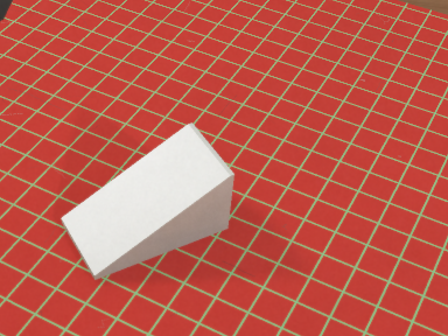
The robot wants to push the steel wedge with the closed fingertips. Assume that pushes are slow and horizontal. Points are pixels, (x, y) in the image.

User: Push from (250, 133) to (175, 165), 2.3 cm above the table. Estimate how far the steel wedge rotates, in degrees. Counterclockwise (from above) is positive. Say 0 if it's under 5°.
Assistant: 19
